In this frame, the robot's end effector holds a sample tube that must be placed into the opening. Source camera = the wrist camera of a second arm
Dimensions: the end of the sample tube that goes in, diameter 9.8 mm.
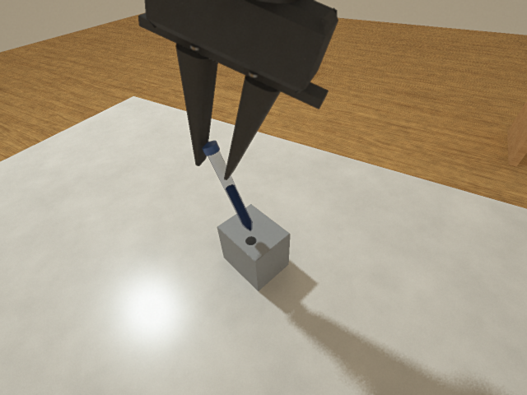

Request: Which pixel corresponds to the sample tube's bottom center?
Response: (250,230)

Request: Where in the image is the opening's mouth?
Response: (250,240)

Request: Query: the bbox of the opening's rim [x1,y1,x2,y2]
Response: [245, 236, 256, 245]

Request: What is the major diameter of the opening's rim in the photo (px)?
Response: 11 px

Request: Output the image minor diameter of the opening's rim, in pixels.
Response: 9 px

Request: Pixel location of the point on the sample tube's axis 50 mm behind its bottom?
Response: (229,187)

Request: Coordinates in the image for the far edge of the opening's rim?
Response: (250,236)

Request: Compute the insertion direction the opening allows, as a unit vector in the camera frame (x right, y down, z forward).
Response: [0.03, 0.72, 0.69]

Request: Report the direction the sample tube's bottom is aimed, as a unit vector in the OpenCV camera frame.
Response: [0.31, 0.77, 0.56]

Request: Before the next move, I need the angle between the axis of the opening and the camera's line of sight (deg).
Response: 38 deg

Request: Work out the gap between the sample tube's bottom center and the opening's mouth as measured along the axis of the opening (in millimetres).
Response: 13.2 mm

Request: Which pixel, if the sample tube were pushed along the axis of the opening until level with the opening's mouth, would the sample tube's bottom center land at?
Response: (251,239)

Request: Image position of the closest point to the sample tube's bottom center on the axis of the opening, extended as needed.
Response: (250,231)

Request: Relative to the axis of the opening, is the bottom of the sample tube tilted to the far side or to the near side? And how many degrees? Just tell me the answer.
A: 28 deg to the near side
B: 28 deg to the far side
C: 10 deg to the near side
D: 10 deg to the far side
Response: C

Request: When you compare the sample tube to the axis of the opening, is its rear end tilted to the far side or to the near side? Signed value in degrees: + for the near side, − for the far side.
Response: -10

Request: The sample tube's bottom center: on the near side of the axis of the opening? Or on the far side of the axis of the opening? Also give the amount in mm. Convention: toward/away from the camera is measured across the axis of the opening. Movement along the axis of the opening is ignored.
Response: far side, 1.5 mm

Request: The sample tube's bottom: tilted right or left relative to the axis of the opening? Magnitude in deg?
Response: right, 16 deg

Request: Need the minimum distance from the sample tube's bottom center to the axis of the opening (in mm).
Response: 1.7 mm
